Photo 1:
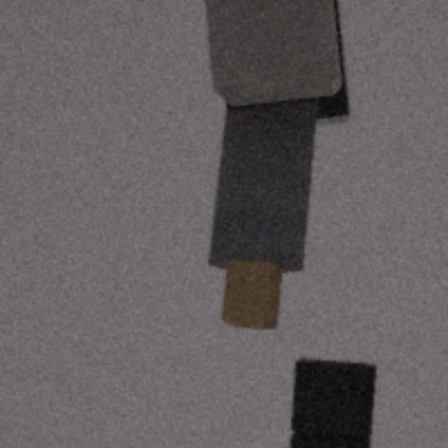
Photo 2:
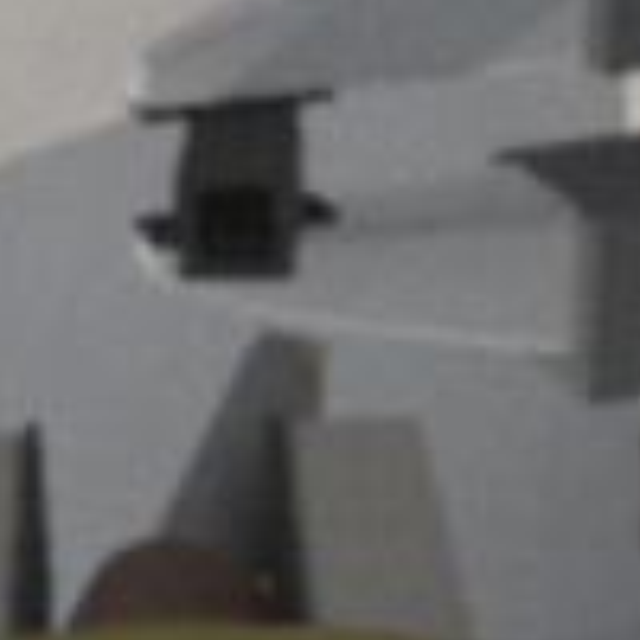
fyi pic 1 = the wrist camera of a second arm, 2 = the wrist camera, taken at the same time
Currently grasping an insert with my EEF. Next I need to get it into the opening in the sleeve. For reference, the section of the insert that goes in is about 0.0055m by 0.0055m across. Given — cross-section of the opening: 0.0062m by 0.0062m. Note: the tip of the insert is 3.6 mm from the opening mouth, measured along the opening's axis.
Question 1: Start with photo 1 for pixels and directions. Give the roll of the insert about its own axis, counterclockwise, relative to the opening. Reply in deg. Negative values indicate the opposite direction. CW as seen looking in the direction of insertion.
-9
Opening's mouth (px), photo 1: (336, 362)
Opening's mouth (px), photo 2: (235, 225)
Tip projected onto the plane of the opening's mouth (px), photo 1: (247, 357)
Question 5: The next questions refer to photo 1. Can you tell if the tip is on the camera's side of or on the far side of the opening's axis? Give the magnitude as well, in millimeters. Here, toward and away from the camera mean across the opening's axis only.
Camera's side, 3 mm
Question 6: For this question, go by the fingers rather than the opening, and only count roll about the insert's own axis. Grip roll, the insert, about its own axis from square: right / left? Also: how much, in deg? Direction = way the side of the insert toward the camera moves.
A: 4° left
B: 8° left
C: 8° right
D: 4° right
B
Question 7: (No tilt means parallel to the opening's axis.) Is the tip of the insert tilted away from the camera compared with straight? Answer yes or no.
no
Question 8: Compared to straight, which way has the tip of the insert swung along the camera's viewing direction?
Toward the camera
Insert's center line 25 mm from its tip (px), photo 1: (270, 117)
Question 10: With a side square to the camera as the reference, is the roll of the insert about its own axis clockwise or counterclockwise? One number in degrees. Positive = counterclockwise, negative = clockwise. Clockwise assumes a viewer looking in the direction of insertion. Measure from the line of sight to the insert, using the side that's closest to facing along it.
-17
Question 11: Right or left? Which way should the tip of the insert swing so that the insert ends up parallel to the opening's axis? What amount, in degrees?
Right, 1°
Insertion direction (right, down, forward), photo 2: [0.11, -0.44, 0.89]
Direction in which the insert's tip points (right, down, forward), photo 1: [-0.09, 0.99, -0.08]
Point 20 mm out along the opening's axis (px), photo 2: (218, 327)
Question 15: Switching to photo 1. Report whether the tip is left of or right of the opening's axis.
Left
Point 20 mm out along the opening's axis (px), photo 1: (348, 192)
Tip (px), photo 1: (249, 325)
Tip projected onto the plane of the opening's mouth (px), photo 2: (292, 346)
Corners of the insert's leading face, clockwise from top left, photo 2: (260, 326), (332, 339), (321, 404), (251, 391)
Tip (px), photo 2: (291, 365)
